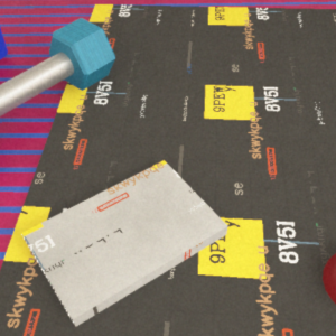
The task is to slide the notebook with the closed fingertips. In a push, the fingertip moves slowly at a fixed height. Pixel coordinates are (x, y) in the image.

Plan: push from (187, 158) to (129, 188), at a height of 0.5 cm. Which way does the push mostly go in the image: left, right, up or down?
left

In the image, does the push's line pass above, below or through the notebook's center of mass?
Above it

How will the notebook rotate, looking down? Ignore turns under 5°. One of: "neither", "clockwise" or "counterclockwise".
counterclockwise
